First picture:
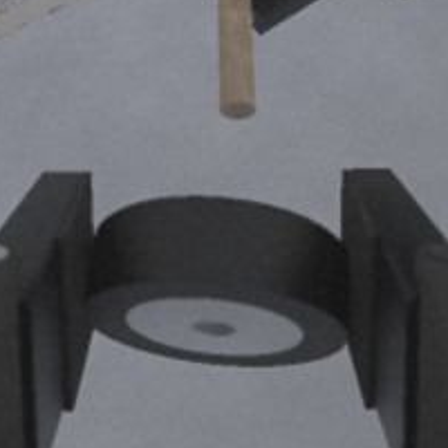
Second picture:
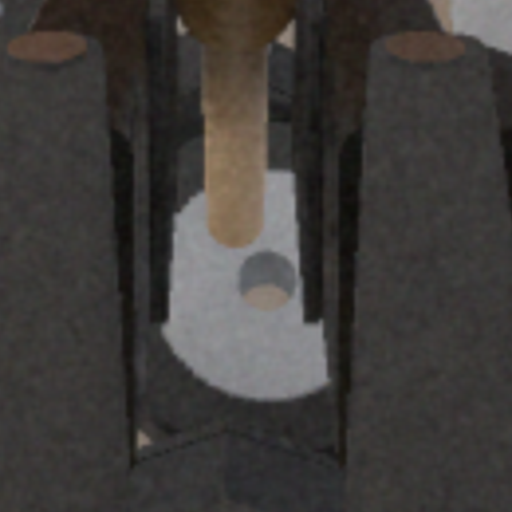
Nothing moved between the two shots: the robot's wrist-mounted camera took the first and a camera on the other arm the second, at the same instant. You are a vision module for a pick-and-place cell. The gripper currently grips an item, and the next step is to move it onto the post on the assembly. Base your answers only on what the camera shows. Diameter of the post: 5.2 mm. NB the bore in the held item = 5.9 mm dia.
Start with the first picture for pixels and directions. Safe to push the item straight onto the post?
Not yet. Tilt the item's rear end 6.6 degrees right, pivoting on its leading end. Move the item 2.8 mm right and 3.1 mm to the near side. Then guide it straight on.

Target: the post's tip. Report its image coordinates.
(238, 110)

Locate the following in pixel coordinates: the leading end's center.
(221, 246)

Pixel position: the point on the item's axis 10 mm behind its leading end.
(214, 319)

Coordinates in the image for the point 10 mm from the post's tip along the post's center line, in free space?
(240, 174)

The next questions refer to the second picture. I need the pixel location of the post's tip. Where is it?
(235, 220)

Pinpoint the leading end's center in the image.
(267, 280)

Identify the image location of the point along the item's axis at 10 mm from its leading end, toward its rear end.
(266, 310)

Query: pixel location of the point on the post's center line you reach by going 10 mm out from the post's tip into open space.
(235, 268)

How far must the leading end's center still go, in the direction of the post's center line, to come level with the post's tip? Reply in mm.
19.0 mm

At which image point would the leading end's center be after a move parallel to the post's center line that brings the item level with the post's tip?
(270, 192)

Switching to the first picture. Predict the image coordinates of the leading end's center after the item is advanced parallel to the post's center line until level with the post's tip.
(218, 121)
